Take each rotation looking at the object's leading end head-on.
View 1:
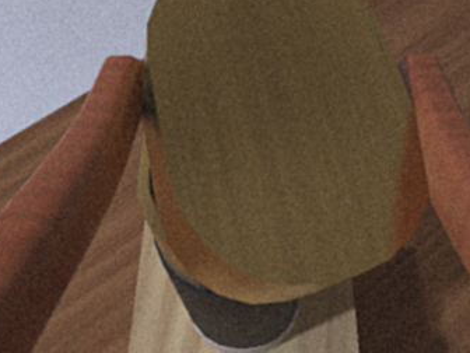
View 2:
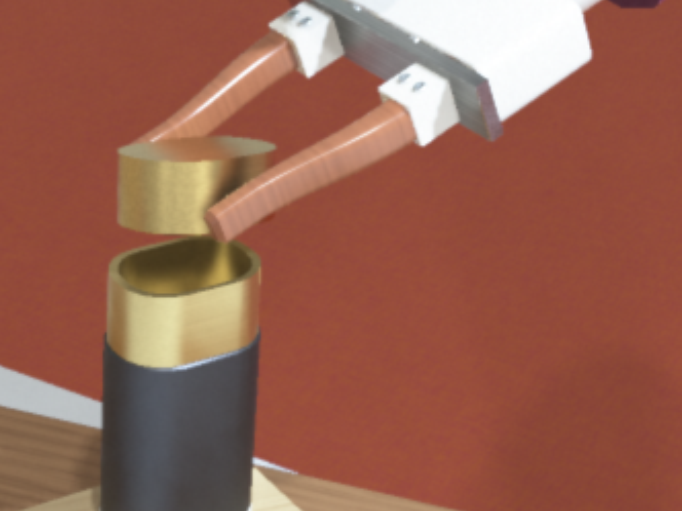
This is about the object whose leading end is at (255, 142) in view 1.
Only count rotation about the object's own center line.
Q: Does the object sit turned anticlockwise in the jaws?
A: No
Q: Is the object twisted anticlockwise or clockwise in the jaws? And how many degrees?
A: Clockwise, 15 deg
